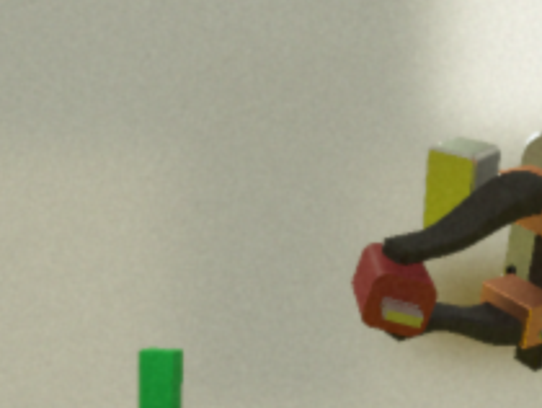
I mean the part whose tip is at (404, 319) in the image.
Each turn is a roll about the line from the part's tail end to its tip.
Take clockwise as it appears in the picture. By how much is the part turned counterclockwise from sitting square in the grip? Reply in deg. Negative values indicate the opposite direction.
-14.3
